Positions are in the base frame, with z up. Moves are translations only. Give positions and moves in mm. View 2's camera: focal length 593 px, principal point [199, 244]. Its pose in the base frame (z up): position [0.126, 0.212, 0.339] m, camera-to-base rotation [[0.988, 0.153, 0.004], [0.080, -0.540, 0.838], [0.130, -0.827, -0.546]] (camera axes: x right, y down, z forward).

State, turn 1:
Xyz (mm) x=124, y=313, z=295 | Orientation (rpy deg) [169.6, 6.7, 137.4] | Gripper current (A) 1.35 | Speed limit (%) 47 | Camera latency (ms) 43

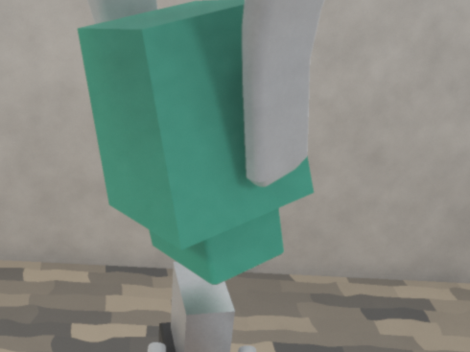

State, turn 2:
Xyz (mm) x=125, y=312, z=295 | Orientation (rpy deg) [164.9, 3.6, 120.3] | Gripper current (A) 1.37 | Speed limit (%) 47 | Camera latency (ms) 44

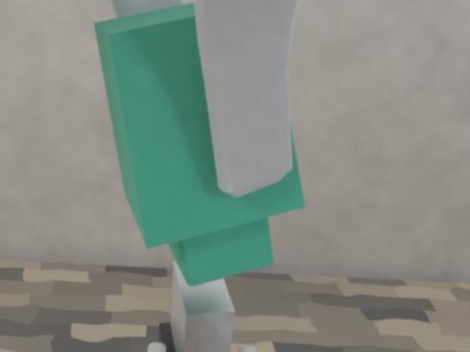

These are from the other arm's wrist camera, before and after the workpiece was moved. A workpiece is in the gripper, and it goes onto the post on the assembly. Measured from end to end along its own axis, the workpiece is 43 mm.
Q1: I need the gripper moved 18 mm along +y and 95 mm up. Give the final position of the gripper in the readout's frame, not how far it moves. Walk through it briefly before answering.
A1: Now at x=125, y=312, z=295
Move by x=0, y=18, z=95
x: 125 + 0 = 125
y: 312 + 18 = 330
z: 295 + 95 = 390
=> x=125, y=330, z=390
